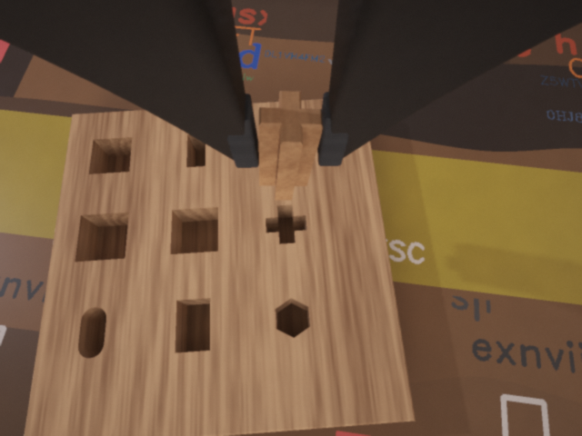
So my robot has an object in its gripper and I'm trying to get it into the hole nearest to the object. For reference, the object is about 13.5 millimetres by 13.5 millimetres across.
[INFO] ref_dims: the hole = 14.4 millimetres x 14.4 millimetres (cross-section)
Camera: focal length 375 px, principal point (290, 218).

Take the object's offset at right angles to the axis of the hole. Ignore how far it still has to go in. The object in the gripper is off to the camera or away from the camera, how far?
Away from the camera, 4 mm.
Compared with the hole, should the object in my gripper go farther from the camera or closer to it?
It should go closer to the camera.
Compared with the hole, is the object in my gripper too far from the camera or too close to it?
It's too far from the camera.
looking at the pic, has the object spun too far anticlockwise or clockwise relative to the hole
clockwise
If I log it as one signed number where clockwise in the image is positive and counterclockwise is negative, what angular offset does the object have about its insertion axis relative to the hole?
3°
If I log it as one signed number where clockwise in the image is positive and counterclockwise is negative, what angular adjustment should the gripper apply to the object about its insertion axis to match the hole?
-3°
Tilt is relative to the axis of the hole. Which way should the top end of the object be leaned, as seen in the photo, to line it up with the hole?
Left
